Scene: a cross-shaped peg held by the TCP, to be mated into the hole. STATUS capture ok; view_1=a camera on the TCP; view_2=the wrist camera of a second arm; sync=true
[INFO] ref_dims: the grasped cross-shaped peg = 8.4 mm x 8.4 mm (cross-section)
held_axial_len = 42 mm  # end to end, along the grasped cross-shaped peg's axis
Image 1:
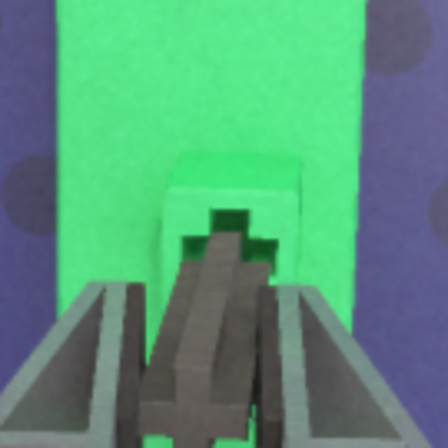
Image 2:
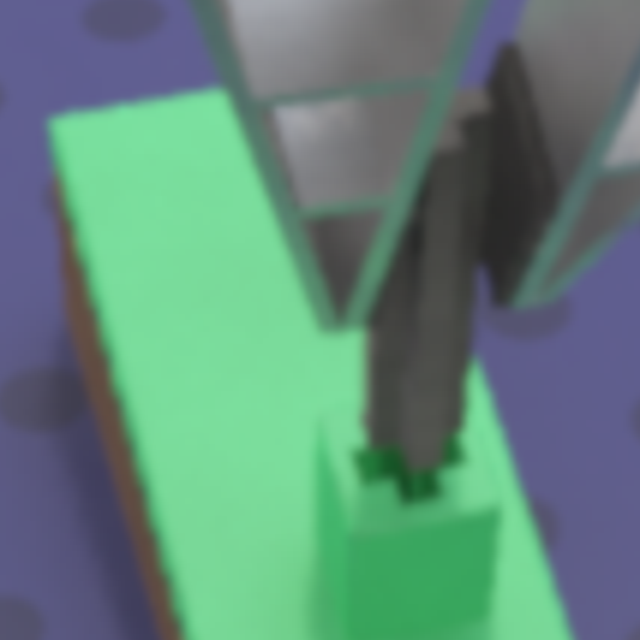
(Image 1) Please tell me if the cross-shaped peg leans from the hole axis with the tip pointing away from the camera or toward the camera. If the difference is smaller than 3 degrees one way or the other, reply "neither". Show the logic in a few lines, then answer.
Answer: If it were straight, the cross-shaped peg would be seen about 16° from end-on
It's seen about 15° from end-on
Its rear end leans 16 - 15 = 1° toward the camera, so its tip points away from the camera
=> neither

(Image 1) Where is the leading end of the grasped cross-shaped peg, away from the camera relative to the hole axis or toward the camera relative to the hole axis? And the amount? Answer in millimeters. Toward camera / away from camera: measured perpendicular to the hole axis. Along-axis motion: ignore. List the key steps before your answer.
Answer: Image 1: tip at (225, 274), hole at (228, 256)
Image 2: tip at (413, 428), hole at (409, 456)
Let g be the gap along the axis, d the offset away from image 1's camera, and s the offset to the right in image 1
s ≈ 0.1 mm
In image 1 it looks 1.8 mm out along the axis: 0.26 g + 0.97 d = 1.8
In image 2 it looks 2.3 mm out along the axis: 0.56 g - 0.82 d + 0.08 s = 2.3
Solving: g = 4.9 mm, d = 0.5 mm
=> away, 0.5 mm
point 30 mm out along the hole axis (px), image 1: (206, 348)
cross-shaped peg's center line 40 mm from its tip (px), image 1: (193, 413)
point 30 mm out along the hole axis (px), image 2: (422, 240)
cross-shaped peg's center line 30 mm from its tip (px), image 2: (426, 205)
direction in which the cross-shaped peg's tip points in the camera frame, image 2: [-0.08, 0.57, 0.82]
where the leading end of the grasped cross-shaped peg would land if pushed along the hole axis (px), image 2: (411, 461)
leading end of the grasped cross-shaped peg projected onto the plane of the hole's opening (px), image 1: (228, 261)
